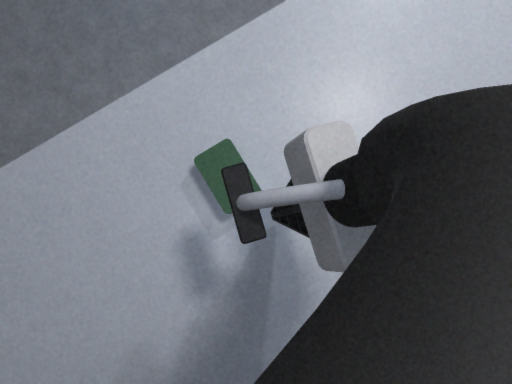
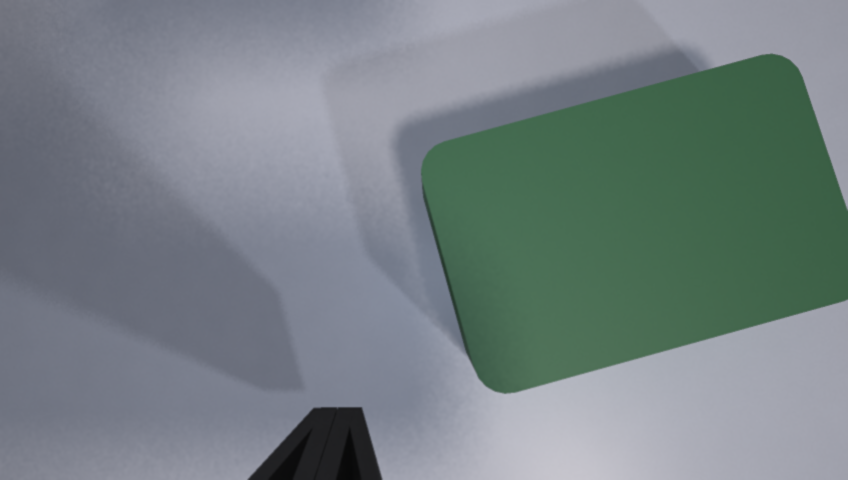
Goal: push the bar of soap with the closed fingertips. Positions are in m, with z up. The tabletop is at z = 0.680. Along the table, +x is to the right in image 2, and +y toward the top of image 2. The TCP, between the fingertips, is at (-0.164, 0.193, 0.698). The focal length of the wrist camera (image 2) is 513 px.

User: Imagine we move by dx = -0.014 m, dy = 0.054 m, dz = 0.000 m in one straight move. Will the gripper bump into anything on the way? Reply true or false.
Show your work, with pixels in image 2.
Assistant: Path of the gripper's tip: (340, 446) to (274, 179)
Height above the table: 0.018 m to 0.018 m
Nothing is in the way.
Answer: false
